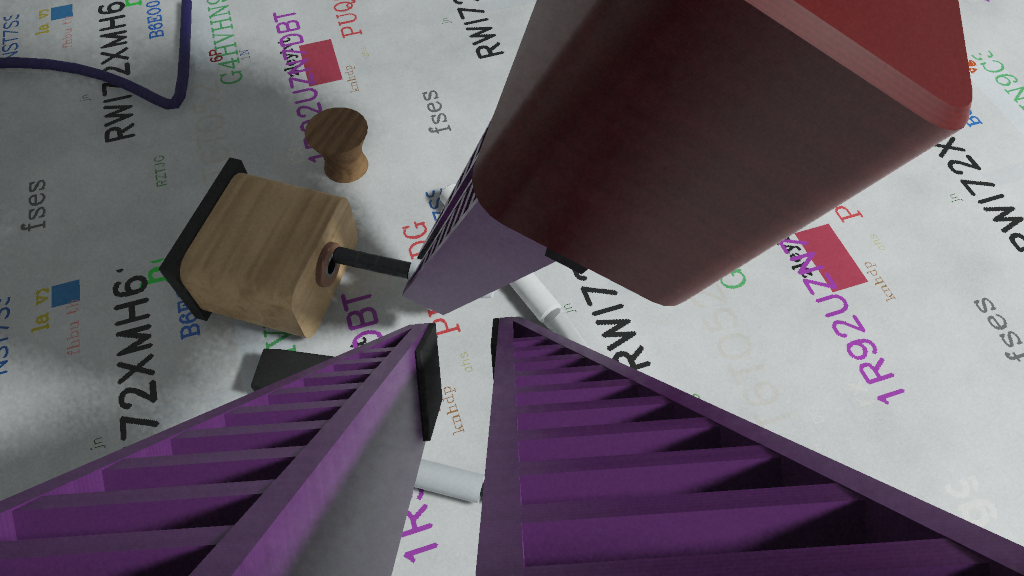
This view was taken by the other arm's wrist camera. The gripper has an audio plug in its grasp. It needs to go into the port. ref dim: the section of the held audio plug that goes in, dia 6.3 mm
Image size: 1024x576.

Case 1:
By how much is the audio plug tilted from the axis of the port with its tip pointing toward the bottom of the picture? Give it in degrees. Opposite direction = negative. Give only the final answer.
2
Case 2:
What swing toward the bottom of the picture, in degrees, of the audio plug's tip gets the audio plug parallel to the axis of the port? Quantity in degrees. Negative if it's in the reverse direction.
-2
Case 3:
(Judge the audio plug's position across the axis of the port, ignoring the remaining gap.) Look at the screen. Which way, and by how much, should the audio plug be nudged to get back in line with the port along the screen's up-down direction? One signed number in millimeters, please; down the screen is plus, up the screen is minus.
+4.5 mm
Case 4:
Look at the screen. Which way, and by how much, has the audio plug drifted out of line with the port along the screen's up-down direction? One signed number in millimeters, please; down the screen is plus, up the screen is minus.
-4.5 mm
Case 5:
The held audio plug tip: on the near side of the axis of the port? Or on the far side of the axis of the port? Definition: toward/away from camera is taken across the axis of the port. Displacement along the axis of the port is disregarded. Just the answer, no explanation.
Near side
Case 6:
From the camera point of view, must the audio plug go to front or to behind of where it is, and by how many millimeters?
To behind, 7.4 mm
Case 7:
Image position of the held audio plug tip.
(335, 254)
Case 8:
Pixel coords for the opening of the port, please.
(331, 265)
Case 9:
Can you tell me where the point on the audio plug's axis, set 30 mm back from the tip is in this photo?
(412, 271)
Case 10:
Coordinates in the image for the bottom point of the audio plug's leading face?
(333, 260)
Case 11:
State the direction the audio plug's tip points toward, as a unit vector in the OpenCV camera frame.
[-0.97, -0.21, 0.13]
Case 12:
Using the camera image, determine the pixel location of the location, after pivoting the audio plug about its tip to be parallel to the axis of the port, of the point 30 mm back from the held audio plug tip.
(411, 273)
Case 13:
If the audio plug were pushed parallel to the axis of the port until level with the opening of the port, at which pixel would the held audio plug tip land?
(327, 252)
